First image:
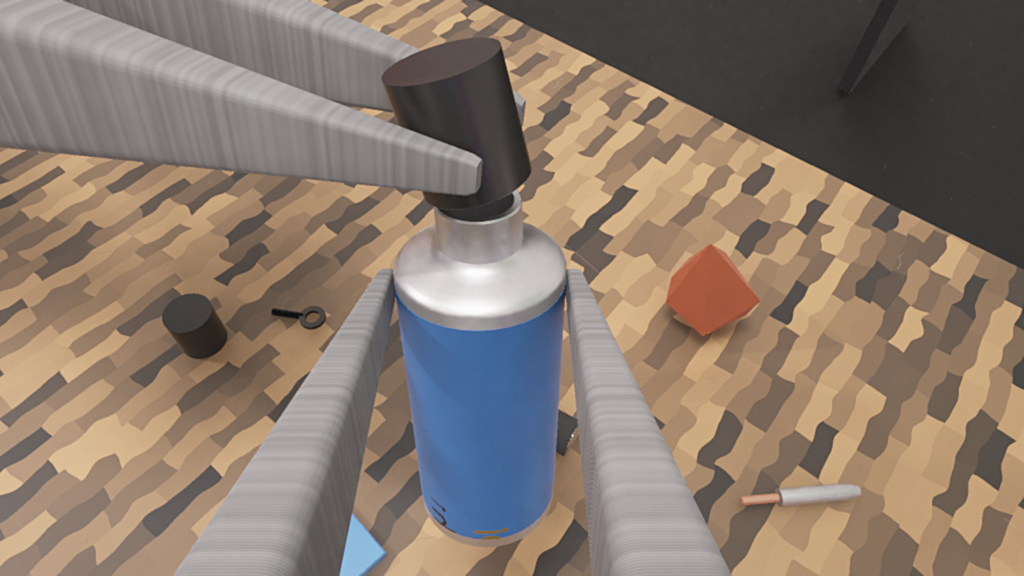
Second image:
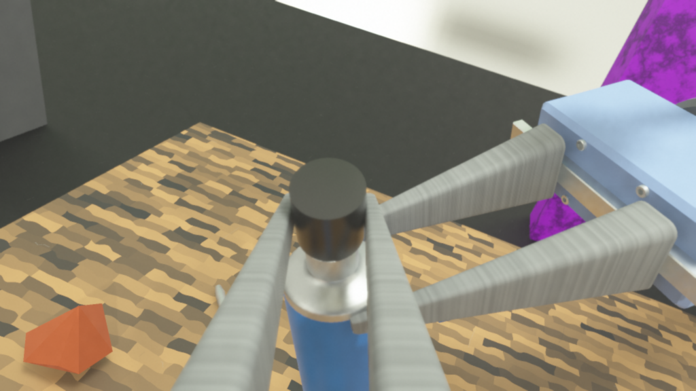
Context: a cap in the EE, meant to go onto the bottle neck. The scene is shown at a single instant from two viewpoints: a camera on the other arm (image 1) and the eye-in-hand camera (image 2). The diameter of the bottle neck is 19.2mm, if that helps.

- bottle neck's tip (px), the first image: [477, 199]
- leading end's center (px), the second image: [330, 232]
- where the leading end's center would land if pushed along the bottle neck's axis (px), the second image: [331, 241]
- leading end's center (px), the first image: [477, 180]
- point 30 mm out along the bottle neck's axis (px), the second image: [324, 173]
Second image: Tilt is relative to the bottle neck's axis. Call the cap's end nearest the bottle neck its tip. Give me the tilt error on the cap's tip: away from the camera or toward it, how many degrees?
Away from the camera, 14°
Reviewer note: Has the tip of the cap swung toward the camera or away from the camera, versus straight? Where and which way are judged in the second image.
The tip has swung 14° away from the camera.
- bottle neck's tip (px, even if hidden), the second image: [330, 241]
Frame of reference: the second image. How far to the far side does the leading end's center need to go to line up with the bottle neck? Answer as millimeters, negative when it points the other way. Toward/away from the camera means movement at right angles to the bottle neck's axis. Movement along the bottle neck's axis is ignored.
-0.1
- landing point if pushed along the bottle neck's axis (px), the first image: [478, 199]
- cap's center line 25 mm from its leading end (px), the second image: [327, 188]
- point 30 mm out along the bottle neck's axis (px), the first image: [473, 59]
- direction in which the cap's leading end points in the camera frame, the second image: [0.00, 0.59, 0.81]
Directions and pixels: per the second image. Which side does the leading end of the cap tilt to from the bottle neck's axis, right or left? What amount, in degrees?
left, 1°
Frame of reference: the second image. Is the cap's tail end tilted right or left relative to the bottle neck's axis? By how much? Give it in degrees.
right, 1°
